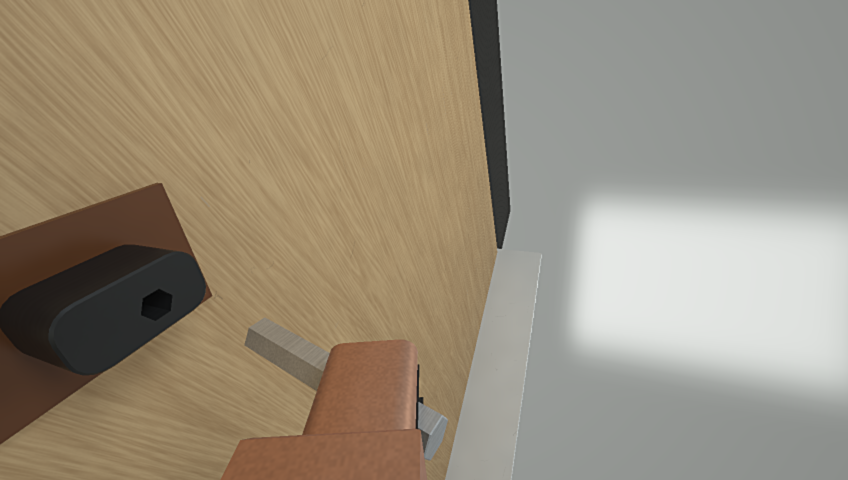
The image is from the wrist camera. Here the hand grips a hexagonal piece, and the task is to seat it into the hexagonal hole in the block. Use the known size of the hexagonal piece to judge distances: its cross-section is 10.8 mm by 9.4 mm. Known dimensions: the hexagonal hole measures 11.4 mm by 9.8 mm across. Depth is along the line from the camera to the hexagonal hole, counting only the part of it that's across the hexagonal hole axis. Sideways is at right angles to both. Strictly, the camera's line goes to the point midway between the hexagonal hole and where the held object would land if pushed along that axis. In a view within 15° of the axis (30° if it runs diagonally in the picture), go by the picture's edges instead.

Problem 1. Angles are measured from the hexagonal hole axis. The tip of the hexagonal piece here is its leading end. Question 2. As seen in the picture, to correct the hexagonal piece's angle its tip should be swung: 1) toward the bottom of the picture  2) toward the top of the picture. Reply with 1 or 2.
1

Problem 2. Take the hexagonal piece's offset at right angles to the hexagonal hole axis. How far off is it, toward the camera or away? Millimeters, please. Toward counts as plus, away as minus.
-2 mm

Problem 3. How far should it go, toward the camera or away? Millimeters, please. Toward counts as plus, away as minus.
+2 mm

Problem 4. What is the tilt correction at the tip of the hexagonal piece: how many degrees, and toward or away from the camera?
3° toward the camera

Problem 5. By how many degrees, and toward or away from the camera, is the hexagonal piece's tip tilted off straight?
3 degrees, away from the camera.

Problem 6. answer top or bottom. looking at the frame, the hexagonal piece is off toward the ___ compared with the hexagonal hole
bottom

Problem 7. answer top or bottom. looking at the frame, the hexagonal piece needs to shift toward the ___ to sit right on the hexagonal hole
top

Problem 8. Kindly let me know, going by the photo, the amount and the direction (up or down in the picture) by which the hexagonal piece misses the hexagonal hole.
Down, 1 mm
